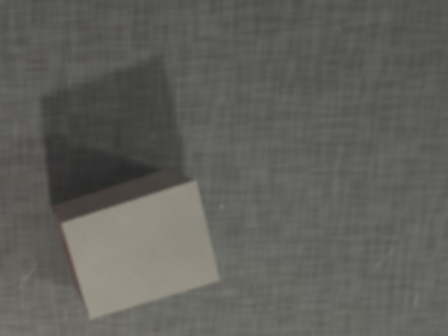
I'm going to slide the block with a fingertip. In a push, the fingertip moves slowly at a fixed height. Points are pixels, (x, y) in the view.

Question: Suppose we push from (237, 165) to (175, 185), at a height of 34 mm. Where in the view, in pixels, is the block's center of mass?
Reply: (128, 240)

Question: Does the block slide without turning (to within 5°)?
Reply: No
